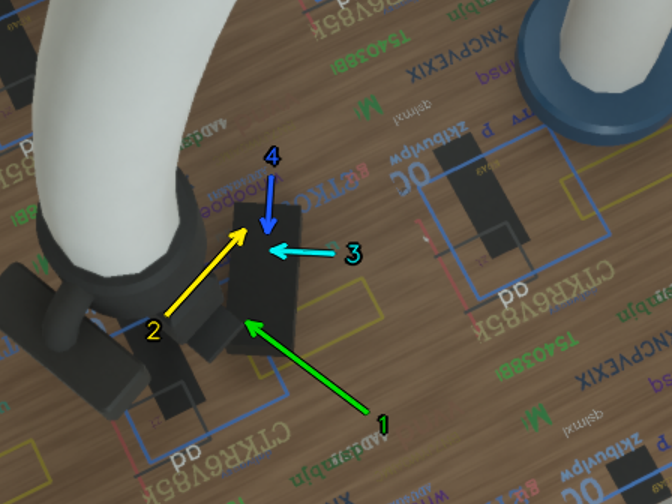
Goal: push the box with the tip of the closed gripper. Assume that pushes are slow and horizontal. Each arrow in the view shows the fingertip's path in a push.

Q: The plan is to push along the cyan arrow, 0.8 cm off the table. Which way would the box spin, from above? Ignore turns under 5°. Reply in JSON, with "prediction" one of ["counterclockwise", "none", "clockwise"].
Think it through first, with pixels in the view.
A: The push goes from (332, 253) to (272, 250).
In the view, it goes mostly left.
The center of mass is at (264, 279).
The push's line passes above the center of mass.
Pushing left, above the center of mass, turns it counterclockwise.
Answer: {"prediction": "counterclockwise"}
